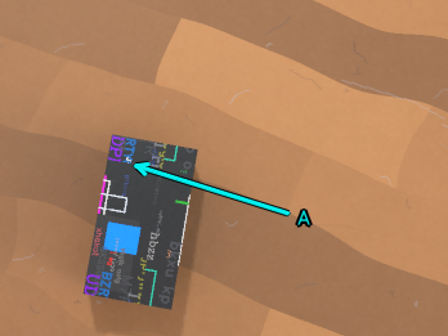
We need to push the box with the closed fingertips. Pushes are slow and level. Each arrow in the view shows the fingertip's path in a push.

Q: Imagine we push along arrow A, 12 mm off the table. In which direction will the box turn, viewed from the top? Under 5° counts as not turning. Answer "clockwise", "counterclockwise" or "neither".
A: counterclockwise
